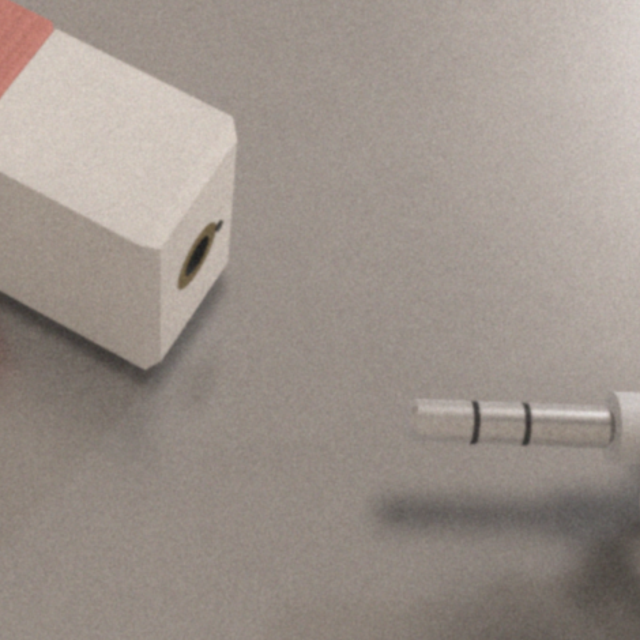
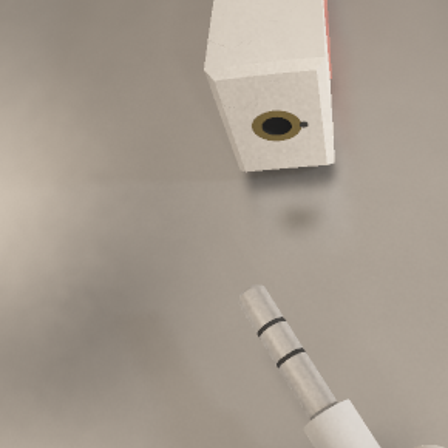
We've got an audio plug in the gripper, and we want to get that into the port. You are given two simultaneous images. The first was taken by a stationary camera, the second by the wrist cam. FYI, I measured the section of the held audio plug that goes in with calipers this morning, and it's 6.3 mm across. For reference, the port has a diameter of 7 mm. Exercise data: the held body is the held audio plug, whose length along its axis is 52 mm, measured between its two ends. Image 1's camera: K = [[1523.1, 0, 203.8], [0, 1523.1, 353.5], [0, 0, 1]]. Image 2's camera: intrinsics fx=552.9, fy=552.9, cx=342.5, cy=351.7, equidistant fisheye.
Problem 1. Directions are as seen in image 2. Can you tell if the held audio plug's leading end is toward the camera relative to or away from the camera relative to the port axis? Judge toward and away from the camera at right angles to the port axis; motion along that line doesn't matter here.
away

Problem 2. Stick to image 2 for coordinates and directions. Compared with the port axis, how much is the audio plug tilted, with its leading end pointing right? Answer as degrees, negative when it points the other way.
-29

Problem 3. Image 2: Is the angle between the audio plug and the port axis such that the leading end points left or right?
left

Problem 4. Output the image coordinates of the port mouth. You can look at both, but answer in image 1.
[197, 255]

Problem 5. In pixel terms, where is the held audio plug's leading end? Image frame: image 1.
[408, 420]

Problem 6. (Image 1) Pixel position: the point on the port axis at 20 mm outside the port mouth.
[312, 316]

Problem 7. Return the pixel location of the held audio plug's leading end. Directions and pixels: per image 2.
[249, 291]

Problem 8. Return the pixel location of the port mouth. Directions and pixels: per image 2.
[276, 126]

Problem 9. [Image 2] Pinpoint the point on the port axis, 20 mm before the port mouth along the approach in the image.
[276, 199]

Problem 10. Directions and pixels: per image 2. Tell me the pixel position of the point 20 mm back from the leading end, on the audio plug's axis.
[299, 371]

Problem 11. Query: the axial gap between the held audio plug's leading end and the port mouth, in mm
39.6

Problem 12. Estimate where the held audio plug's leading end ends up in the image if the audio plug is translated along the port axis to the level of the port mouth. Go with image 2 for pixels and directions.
[252, 136]

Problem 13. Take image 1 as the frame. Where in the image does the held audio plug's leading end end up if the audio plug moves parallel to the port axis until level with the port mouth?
[175, 296]
